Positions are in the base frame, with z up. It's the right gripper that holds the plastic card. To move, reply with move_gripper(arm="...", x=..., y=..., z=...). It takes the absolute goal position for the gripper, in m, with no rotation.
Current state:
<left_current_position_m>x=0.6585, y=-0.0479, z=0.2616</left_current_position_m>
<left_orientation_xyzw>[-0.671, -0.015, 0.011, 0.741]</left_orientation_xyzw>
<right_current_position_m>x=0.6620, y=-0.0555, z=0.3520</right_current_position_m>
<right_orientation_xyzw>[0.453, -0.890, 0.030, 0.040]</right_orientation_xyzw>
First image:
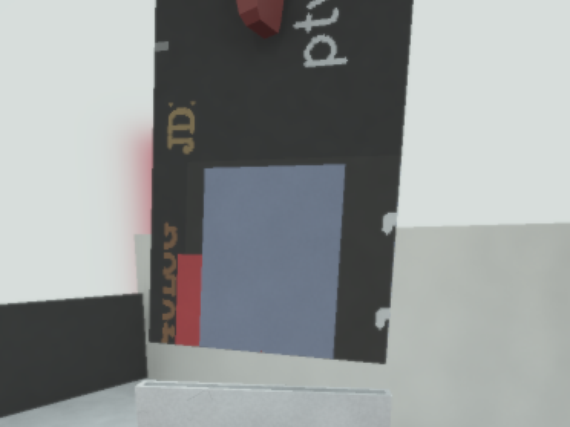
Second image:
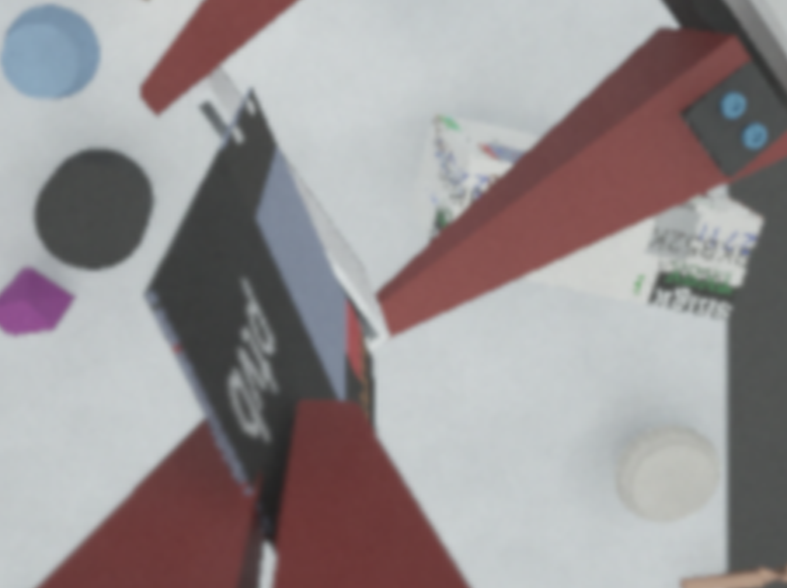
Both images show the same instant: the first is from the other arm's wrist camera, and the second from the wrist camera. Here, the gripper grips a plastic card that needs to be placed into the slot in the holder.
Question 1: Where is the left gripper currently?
x=0.6585, y=-0.0479, z=0.2616
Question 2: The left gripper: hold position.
move_gripper(arm="left", x=0.6585, y=-0.0479, z=0.2616)
